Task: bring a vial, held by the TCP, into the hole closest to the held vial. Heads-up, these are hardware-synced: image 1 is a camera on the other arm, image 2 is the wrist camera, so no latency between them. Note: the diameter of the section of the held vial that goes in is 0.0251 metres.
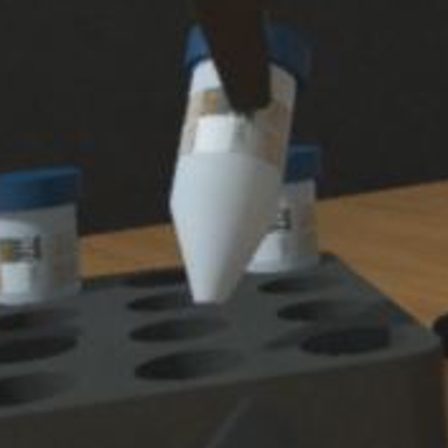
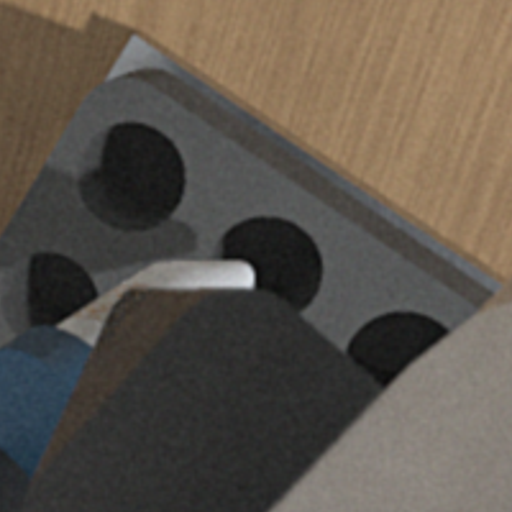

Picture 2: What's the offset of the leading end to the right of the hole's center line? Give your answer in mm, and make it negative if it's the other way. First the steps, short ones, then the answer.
Leading end at [241, 274], hole at [265, 270]
Gap along the axis ≈ 13.0 mm
Pushed straight in, it lands at [246, 259]
Its miss has a component of 21.3 px to the left
Scale that way ≈ 4.42 px/mm
Offset = 21.3 / 4.42 = 4.8 mm
So: -4.8
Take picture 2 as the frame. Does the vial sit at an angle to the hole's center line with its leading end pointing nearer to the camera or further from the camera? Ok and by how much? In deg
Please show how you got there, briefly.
Leading end at [241, 274]
50 mm back along its center line: [96, 382]
If it were straight, that would be at [212, 353]
The difference has a component of 77.4 px further from the camera
At about 5.19 px/mm, that's 77.4 / 5.19 = 14.9 mm
Its back end leans asin(14.9 / 50) = 17° that way, so its leading end points nearer to the camera
So: nearer, 17 degrees
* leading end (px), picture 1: [209, 304]
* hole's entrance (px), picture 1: [191, 364]
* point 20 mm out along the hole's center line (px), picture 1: [184, 277]
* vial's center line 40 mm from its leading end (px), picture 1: [235, 143]
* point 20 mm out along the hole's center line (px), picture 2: [258, 295]
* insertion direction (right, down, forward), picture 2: [0.26, -0.30, 0.92]
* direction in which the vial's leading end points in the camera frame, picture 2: [0.65, -0.42, 0.64]
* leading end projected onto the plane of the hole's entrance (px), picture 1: [213, 360]
